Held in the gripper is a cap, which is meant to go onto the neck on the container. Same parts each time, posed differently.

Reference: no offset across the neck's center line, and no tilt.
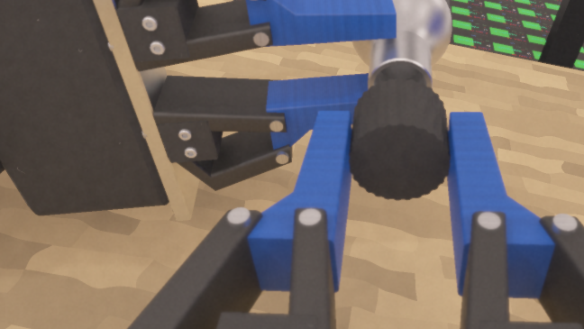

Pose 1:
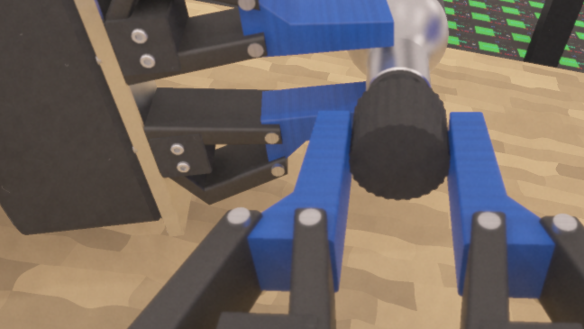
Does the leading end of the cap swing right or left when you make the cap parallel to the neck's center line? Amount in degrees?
2 degrees left
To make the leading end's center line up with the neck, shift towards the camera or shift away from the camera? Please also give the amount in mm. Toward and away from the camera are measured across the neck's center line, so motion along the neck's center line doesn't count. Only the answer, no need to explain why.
0.0 mm
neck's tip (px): [398, 96]
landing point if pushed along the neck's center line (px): [398, 96]
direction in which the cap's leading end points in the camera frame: [0.06, -0.63, 0.77]

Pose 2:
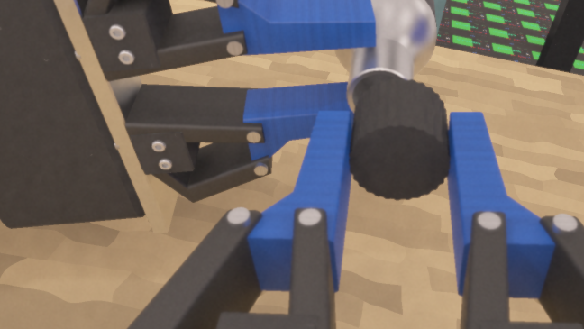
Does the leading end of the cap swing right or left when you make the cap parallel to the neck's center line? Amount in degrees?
0 degrees
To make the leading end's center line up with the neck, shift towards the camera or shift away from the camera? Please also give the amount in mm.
0.9 mm towards
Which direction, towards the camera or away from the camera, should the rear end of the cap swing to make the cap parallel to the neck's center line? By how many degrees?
1 degree towards
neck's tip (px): [380, 97]
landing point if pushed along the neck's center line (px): [400, 100]
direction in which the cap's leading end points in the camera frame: [0.06, -0.65, 0.76]
